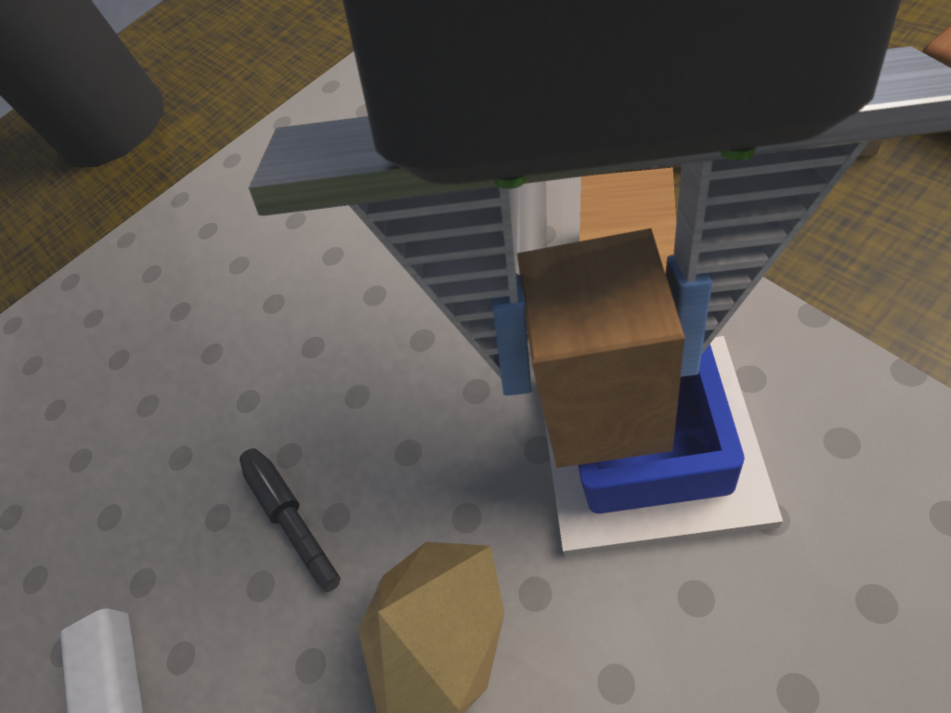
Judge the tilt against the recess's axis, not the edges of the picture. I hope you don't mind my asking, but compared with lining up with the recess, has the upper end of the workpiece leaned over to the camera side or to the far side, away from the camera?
Far side

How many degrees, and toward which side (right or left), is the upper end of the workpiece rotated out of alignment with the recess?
2° to the right

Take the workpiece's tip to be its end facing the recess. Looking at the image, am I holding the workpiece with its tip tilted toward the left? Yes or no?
Yes

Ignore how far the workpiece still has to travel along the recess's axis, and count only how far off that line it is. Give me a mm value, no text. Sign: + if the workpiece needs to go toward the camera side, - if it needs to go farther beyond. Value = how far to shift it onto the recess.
-1.2

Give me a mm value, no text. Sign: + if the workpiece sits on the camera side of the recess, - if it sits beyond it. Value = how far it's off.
1.2

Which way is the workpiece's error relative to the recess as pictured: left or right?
Left
